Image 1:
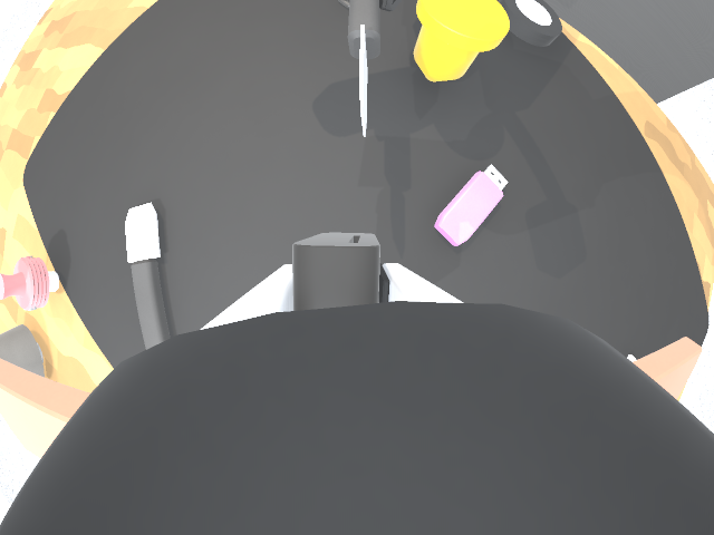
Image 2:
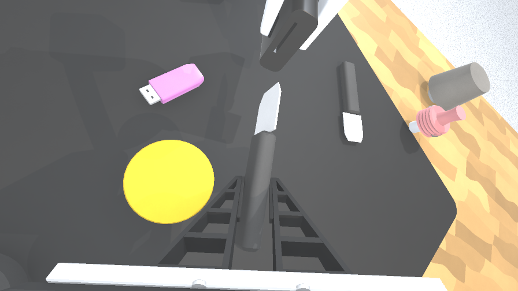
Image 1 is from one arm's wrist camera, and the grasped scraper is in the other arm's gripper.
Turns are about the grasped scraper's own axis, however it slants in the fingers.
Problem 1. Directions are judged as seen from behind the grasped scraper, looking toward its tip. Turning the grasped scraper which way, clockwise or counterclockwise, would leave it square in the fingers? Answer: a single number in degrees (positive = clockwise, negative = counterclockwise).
-27
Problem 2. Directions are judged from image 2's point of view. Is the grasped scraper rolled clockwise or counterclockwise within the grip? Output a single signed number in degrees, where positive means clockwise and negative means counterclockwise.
27
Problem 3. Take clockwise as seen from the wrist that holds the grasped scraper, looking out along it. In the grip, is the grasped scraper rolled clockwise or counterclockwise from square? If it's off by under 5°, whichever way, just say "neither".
clockwise
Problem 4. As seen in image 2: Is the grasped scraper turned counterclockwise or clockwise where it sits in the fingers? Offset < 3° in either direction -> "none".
clockwise
